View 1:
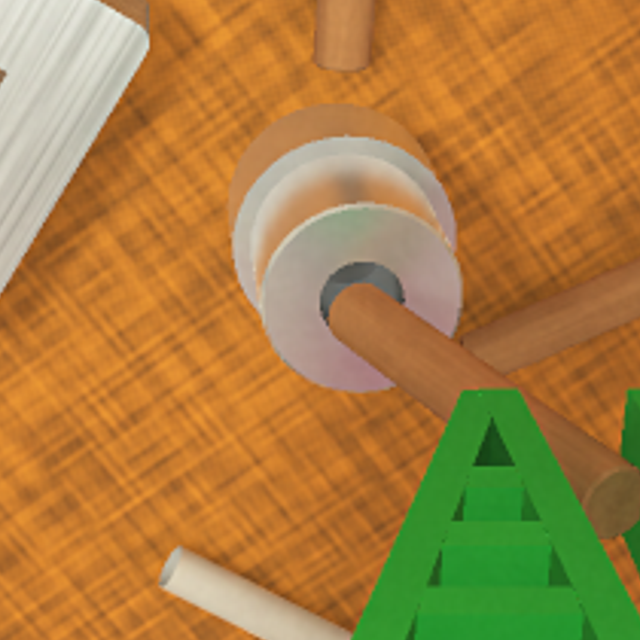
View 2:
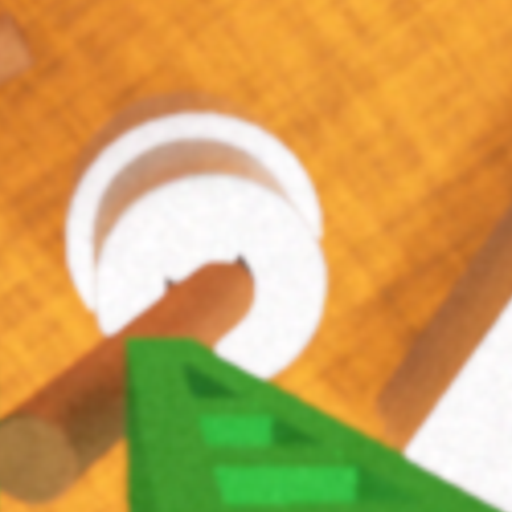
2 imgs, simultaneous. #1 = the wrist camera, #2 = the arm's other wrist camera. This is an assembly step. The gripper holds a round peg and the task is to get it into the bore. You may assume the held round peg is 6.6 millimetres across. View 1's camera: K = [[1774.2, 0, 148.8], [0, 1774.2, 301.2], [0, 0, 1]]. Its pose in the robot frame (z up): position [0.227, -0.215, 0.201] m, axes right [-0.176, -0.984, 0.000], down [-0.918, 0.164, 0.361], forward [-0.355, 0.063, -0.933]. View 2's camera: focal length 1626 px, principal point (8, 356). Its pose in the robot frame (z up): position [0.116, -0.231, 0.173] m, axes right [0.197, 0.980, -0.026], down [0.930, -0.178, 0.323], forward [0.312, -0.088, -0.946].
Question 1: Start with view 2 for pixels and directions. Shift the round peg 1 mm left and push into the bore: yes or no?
No. Tilt the round peg's back end 21° right and 8° away from the camera, pivoting on its leading end. Then make that move, and slide it straight in.
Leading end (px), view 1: (355, 312)
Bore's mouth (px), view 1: (362, 301)
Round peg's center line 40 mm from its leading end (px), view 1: (591, 484)
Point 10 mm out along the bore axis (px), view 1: (373, 338)
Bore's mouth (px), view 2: (209, 287)
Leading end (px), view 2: (222, 292)
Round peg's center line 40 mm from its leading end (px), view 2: (48, 443)
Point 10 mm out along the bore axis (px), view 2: (220, 320)
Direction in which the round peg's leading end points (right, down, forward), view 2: [0.41, -0.29, 0.87]
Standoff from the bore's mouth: 2 mm
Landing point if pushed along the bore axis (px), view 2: (219, 284)
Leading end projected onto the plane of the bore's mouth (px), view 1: (353, 303)
